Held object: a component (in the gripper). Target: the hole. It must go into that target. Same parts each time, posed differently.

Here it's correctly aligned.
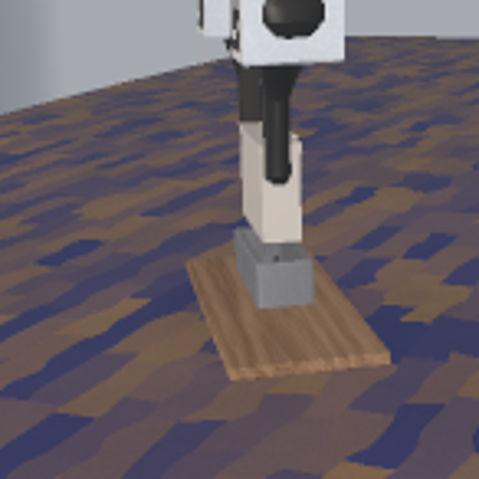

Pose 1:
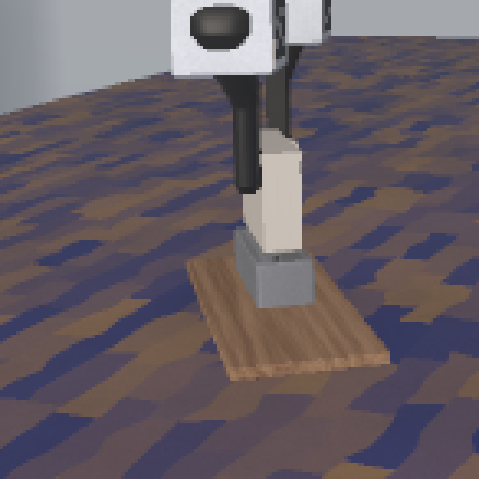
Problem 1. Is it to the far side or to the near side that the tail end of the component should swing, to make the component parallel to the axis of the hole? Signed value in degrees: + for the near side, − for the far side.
0.1

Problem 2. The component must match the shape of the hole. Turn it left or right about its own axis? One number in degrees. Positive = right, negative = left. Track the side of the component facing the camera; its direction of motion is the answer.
0.0
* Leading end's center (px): (271, 235)
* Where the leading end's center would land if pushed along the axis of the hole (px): (272, 243)

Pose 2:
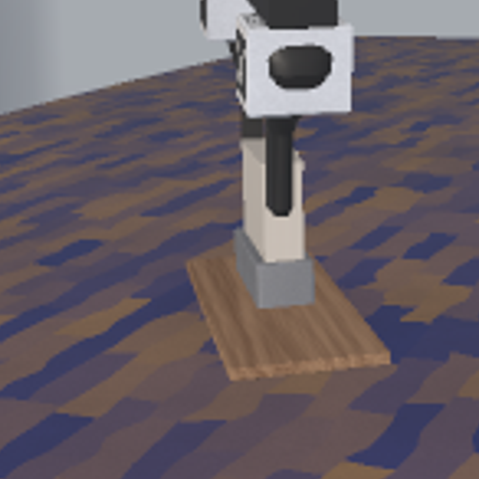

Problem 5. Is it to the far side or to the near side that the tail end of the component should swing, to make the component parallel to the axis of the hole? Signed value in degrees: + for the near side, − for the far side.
0.1

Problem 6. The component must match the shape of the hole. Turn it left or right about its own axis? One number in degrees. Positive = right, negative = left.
0.0
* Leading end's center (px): (272, 244)
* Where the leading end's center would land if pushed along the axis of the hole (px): (272, 245)
